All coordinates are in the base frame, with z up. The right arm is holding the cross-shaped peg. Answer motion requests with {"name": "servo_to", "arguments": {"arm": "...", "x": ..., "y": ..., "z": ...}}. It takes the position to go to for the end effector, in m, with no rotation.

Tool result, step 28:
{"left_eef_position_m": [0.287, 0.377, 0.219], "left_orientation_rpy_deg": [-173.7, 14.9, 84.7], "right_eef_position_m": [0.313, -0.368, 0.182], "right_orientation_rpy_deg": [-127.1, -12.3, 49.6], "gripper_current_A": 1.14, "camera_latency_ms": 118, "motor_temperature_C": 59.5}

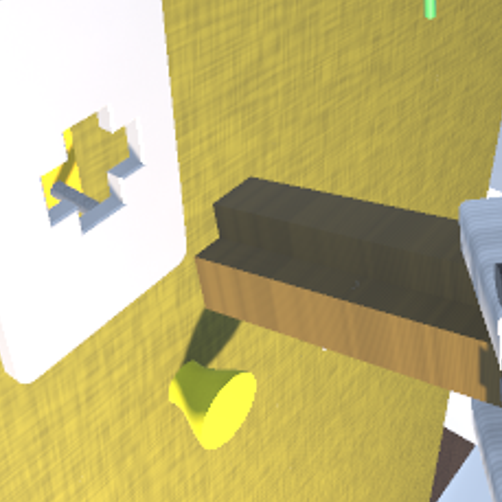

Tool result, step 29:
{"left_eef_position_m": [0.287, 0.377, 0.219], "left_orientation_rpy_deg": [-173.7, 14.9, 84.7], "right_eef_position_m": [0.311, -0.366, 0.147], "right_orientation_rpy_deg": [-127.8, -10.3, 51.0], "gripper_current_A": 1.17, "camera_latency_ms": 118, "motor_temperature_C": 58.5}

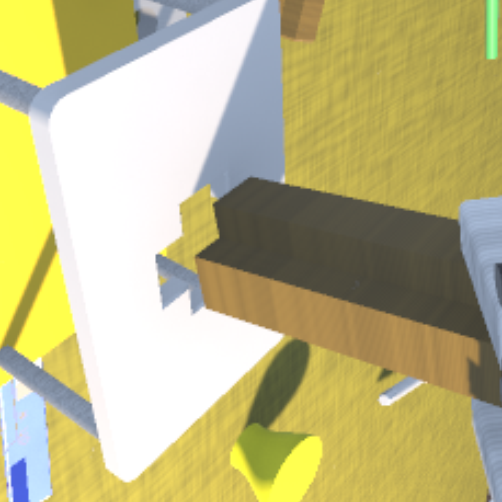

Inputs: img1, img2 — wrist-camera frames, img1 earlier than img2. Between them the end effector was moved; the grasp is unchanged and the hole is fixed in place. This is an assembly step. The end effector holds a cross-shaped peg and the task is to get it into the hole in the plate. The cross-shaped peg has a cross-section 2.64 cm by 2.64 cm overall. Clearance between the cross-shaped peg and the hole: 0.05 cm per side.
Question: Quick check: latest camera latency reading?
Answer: 118 ms

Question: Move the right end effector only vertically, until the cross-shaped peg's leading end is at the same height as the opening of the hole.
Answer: {"name": "servo_to", "arguments": {"arm": "right", "x": 0.311, "y": -0.366, "z": 0.142}}
